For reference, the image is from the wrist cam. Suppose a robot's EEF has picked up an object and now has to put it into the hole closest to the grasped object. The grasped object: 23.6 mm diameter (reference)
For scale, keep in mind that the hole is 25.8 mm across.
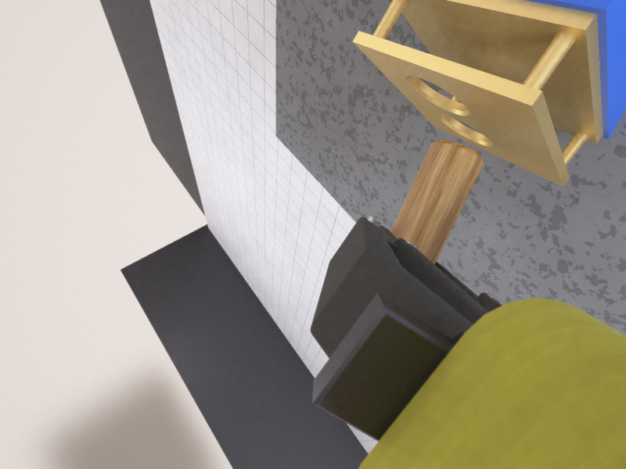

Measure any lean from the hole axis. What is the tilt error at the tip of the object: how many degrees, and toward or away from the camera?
6° away from the camera
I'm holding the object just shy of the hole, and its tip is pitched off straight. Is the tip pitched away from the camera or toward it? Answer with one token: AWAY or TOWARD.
AWAY
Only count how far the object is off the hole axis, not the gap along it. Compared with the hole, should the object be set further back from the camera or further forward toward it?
Further back
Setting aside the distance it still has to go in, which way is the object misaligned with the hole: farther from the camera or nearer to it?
Nearer
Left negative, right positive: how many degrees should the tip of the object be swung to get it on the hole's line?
9°
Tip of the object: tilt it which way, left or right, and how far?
9° to the right
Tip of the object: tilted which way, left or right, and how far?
9° to the left
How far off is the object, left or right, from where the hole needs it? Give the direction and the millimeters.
3 mm right
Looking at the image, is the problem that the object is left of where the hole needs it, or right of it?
It's right of it.
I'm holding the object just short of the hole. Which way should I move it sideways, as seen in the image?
Left.
